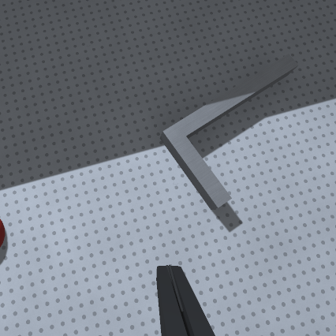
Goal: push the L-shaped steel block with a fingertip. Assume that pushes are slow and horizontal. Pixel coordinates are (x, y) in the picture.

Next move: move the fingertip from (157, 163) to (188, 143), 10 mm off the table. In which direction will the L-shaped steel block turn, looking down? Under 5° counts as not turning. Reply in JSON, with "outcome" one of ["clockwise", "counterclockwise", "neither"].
{"outcome": "neither"}
